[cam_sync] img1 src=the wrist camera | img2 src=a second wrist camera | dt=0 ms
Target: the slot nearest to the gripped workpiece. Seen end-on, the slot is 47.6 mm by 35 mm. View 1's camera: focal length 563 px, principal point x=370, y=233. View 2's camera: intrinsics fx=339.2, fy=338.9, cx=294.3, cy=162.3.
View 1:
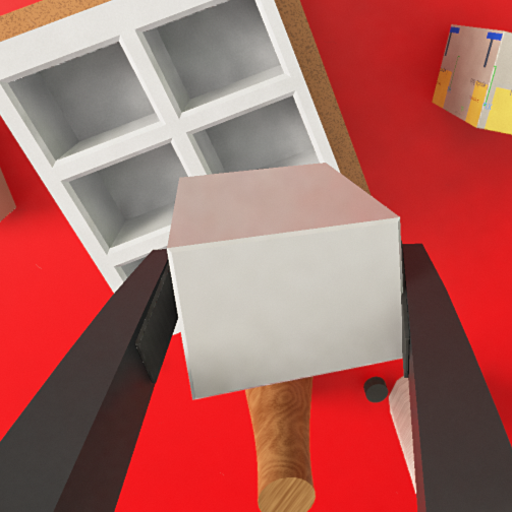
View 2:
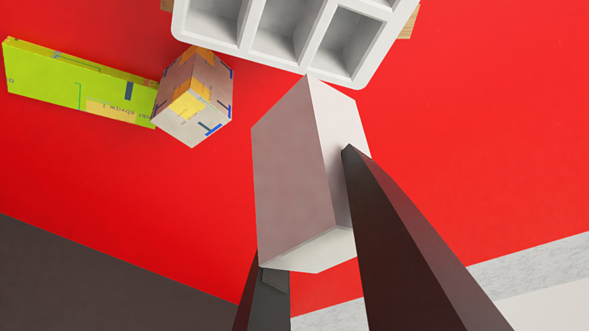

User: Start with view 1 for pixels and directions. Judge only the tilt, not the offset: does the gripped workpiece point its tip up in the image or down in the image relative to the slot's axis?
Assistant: down

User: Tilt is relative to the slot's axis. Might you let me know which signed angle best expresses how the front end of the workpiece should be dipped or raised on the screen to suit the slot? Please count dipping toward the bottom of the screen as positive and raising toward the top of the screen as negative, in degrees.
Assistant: -6°

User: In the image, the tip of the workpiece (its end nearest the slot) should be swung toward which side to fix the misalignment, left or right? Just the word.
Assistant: right

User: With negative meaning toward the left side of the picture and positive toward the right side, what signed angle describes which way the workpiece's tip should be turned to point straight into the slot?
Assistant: +5°

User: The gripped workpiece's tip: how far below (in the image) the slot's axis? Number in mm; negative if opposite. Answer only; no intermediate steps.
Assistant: -1

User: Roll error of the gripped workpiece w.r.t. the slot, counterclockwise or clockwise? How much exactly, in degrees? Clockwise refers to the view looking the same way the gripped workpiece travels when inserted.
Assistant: clockwise, 17°

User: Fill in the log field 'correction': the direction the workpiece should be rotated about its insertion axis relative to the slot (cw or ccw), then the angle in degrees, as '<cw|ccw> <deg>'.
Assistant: ccw 17

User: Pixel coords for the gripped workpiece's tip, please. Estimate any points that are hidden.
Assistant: x=260, y=218

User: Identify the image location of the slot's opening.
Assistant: x=258, y=151

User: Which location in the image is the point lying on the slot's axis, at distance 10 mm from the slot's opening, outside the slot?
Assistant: x=259, y=157

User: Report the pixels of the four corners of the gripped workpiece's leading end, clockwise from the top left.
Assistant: x=182, y=179, x=323, y=164, x=330, y=253, x=197, y=273

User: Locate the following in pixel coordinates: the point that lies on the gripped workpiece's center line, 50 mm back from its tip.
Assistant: x=282, y=272

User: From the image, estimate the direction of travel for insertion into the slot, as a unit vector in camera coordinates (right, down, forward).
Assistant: [-0.19, -0.38, 0.91]

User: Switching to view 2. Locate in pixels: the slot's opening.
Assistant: x=285, y=27

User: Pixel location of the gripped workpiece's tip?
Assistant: x=301, y=113

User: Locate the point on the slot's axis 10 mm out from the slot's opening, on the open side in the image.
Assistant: x=287, y=35

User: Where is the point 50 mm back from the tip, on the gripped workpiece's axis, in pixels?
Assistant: x=316, y=203

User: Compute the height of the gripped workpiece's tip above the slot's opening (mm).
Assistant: 88 mm

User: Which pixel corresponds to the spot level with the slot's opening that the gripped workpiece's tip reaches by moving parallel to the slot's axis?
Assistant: x=286, y=27

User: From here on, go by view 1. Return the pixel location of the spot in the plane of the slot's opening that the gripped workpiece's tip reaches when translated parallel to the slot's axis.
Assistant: x=258, y=150
